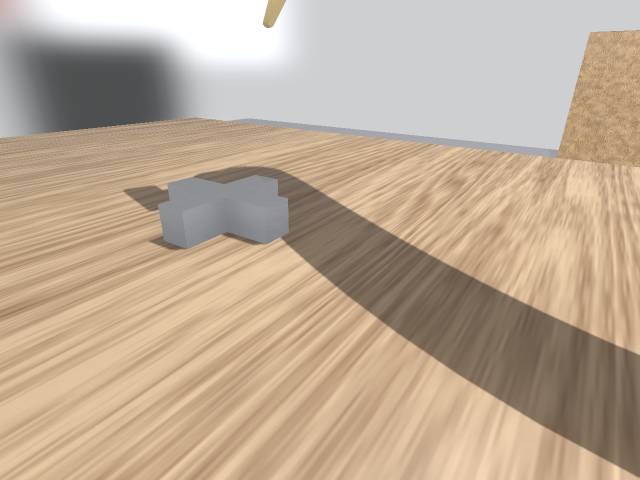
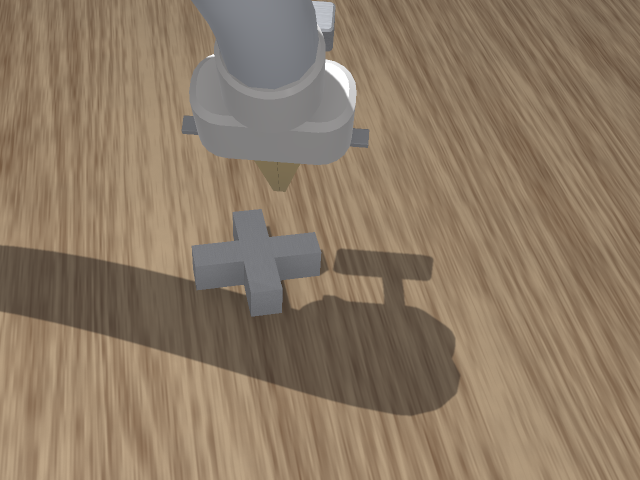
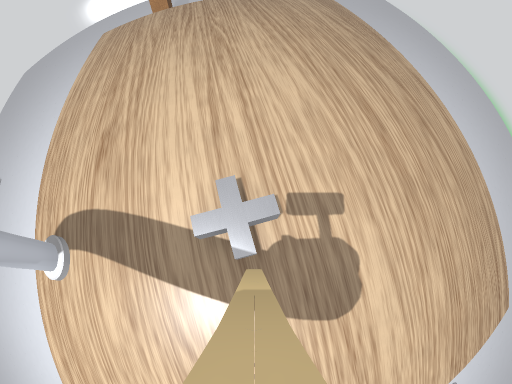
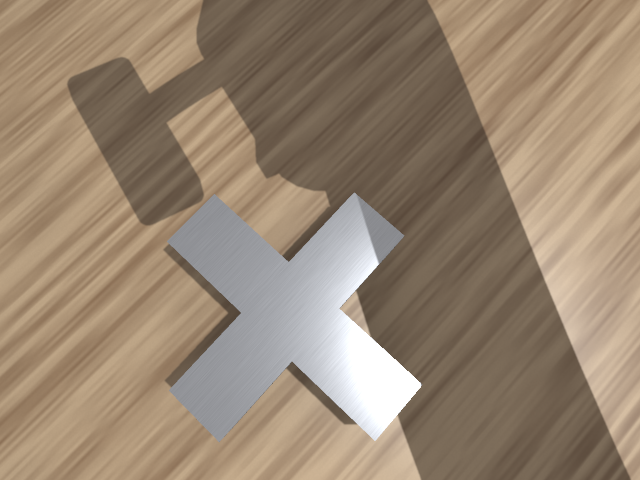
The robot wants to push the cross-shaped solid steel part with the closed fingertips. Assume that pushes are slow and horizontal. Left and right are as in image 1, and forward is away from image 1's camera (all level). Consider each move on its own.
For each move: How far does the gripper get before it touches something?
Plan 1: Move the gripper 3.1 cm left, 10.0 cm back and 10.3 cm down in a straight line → All the way
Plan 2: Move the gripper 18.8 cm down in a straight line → About 16.2 cm
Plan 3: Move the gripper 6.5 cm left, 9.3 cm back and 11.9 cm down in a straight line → All the way
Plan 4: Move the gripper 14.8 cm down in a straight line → All the way
